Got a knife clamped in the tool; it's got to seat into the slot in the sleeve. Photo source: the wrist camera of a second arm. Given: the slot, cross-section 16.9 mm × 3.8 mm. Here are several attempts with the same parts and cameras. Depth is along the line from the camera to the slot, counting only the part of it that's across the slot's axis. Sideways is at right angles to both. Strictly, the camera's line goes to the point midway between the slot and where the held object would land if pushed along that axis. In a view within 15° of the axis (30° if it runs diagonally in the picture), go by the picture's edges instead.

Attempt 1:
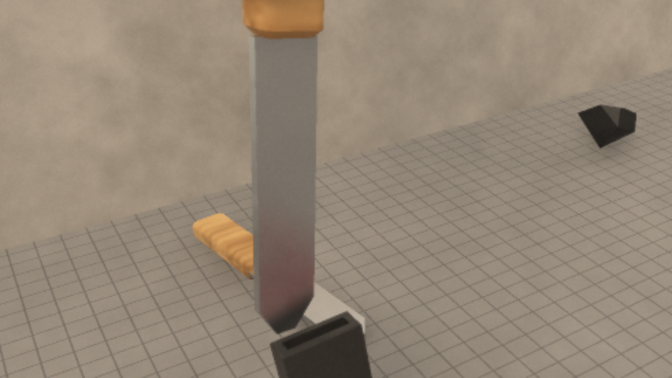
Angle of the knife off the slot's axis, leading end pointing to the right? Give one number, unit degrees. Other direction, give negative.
-11.5

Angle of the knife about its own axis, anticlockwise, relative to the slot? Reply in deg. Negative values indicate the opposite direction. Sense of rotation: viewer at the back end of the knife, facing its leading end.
10.9

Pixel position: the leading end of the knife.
[285, 330]

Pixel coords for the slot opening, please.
[316, 332]

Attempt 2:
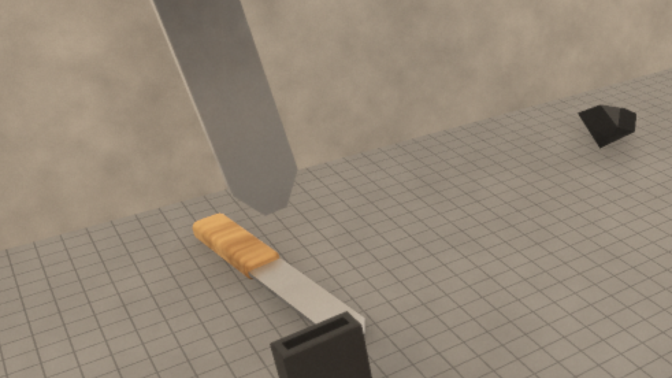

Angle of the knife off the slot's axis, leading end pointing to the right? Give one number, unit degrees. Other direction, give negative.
5.7

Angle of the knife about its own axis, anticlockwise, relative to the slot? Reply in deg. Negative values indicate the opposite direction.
0.2

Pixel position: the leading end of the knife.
[275, 210]

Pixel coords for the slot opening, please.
[316, 332]

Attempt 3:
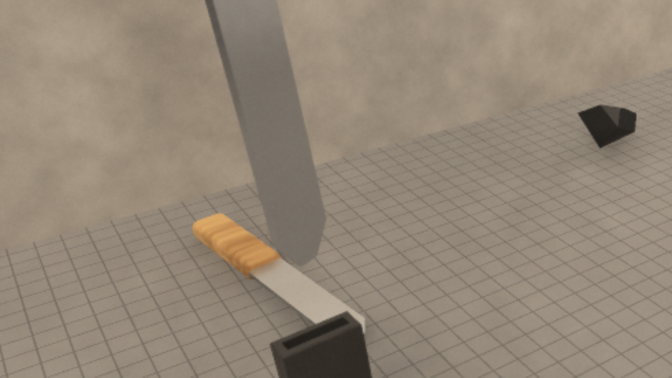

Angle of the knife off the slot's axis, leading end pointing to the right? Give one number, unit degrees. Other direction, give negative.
1.0

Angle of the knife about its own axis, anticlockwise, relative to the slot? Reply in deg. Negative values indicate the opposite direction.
22.9

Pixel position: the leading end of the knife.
[307, 260]

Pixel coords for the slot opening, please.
[316, 332]

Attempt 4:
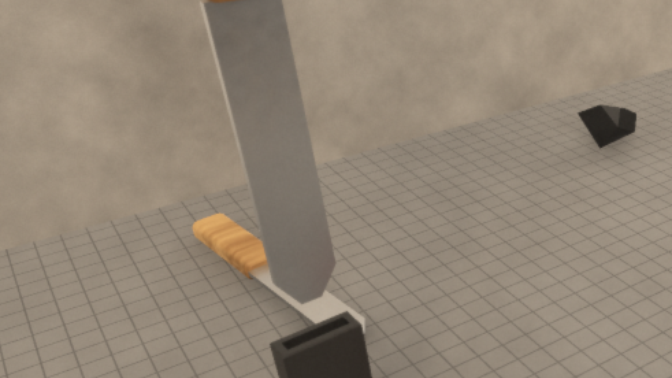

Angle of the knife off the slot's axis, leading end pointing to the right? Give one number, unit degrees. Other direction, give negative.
0.0

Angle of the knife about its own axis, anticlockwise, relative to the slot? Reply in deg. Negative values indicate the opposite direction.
0.0

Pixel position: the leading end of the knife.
[311, 299]

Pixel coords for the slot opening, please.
[316, 332]

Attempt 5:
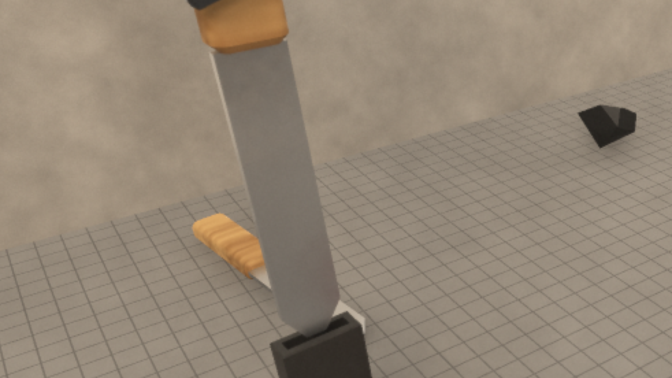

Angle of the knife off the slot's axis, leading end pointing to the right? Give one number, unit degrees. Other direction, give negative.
0.0

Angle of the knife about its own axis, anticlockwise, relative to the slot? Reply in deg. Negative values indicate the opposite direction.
0.0

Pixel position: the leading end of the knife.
[316, 332]

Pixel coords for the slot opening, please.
[316, 332]

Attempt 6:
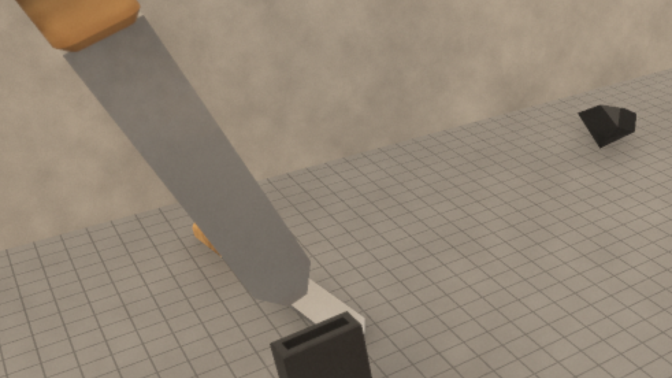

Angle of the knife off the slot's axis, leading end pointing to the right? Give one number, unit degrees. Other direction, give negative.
16.7

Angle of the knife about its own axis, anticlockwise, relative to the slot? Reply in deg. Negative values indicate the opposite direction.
-2.0

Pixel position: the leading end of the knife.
[297, 299]

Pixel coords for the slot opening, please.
[316, 332]

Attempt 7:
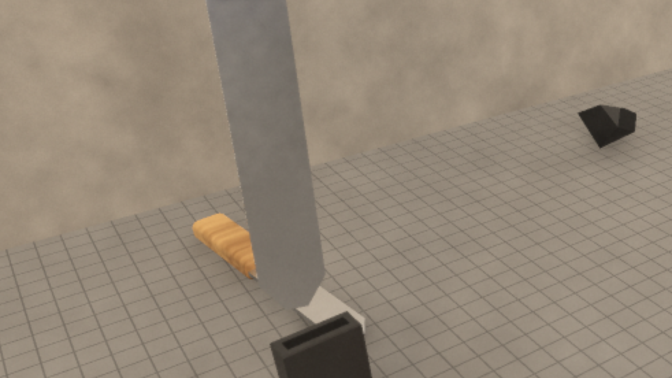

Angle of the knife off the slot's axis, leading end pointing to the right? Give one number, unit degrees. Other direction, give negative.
-3.6

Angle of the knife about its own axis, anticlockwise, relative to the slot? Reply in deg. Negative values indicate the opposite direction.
-14.9

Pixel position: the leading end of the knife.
[297, 306]

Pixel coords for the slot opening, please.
[316, 332]
